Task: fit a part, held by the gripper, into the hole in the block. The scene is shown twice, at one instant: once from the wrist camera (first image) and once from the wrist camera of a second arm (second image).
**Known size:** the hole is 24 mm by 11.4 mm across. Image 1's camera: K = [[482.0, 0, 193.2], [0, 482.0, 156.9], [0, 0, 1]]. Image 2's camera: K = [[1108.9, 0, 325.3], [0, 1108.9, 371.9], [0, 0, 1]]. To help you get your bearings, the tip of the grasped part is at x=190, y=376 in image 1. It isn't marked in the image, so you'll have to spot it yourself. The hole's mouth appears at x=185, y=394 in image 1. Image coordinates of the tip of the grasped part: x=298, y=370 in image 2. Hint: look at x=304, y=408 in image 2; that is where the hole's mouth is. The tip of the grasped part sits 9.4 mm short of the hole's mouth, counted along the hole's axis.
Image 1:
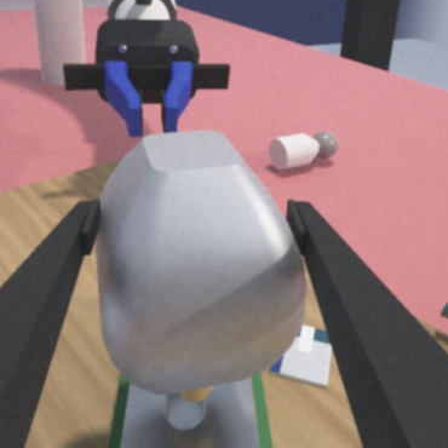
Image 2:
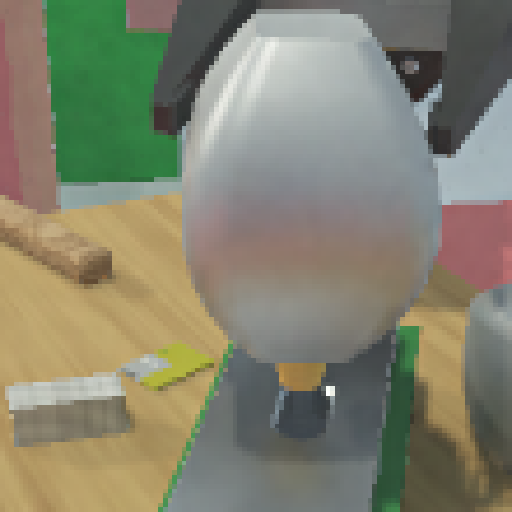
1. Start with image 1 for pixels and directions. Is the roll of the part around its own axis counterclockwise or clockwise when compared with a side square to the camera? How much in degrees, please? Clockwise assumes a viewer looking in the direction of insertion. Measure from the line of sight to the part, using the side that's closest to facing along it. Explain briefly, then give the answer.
Across its bottom, its midline runs from x=176, y=378 to x=204, y=373
Square to the camera, that would run from x=176, y=376 to x=204, y=376
So it's rolled about 12° counterclockwise
=> Counterclockwise, 12°
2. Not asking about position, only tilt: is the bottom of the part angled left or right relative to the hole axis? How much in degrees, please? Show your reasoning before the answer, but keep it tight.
Bottom at x=190, y=376
50 mm back along its center line: x=190, y=242
If it were straight, that would be at x=190, y=242
The difference has a component of 0.3 px left
At about 3.62 px/mm, that's 0.3 / 3.62 = 0.1 mm
Its upper end leans asin(0.1 / 50) = 0° that way
=> 0°
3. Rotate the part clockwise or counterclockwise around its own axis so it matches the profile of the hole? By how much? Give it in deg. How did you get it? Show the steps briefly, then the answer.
Across its bottom, its midline runs from x=176, y=378 to x=204, y=373
Matched to the hole, that would run from x=176, y=376 to x=204, y=376
So it's rolled about 12° counterclockwise
=> Clockwise, 12°
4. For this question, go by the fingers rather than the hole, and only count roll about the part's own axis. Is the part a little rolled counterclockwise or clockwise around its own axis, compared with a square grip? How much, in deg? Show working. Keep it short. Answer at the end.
Across its bottom, its midline runs from x=176, y=378 to x=204, y=373
Square in the fingers, that would run from x=176, y=376 to x=204, y=376
So it's rolled about 12° counterclockwise
=> Counterclockwise, 12°
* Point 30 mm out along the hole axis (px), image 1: x=184, y=322
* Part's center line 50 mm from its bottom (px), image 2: x=305, y=162
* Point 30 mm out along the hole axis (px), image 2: x=308, y=293
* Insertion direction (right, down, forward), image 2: [-0.04, 0.87, 0.50]
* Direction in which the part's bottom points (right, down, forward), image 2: [-0.04, 0.87, 0.49]
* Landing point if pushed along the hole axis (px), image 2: x=297, y=405
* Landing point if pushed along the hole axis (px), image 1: x=190, y=397
